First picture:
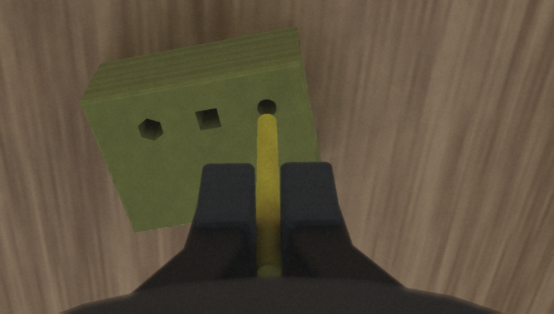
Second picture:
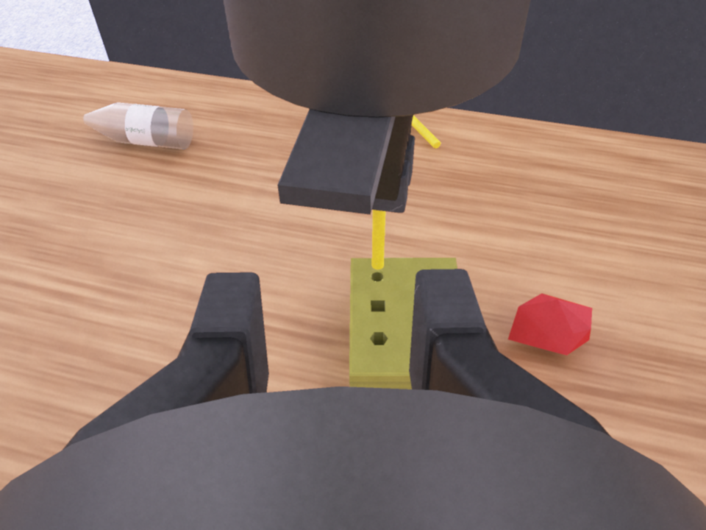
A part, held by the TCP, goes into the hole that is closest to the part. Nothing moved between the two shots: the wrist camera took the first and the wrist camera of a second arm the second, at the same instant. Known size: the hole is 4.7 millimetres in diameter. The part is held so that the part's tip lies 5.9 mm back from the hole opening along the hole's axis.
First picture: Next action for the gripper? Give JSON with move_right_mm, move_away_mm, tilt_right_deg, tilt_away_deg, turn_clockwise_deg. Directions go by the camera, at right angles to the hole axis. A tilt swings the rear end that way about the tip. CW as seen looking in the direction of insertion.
{"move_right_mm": 0.0, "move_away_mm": -0.1, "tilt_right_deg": 0, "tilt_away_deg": 0, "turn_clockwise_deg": 0}
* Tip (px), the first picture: (267, 121)
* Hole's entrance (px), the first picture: (266, 109)
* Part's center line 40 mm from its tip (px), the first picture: (268, 235)
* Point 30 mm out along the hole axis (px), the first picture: (268, 181)
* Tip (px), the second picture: (377, 265)
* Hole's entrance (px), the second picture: (377, 276)
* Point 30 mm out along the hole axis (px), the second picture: (378, 218)
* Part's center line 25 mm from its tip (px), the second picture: (378, 216)
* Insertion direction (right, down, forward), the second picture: [0.01, 0.67, 0.74]
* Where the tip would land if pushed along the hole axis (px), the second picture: (377, 276)
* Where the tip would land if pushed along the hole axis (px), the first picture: (266, 109)

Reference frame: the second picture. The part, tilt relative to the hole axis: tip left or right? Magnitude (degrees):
0°
